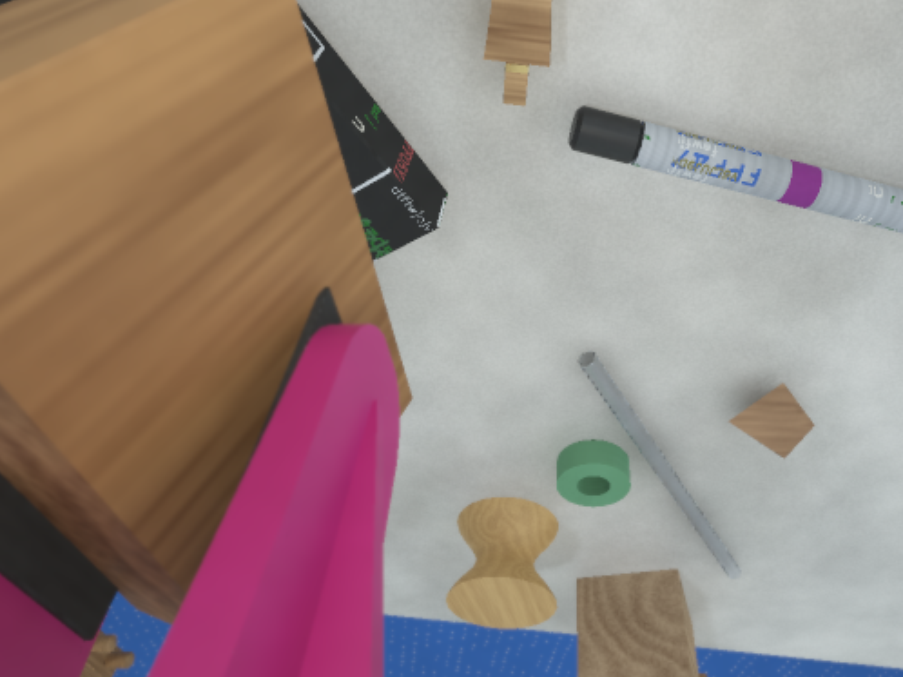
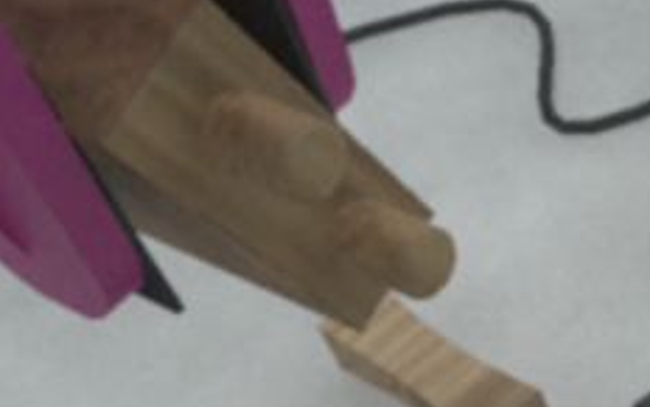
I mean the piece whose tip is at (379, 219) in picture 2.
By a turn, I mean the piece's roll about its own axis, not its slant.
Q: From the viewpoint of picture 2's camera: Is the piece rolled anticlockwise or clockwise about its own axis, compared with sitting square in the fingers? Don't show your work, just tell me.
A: Anticlockwise

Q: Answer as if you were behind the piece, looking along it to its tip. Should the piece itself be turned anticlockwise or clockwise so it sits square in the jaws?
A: Anticlockwise

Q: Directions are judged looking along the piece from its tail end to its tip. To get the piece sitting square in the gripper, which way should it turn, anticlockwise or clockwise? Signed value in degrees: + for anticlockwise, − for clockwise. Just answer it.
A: 19.2

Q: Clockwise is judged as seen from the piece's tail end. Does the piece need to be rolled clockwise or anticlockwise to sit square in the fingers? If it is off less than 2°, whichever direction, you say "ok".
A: Anticlockwise
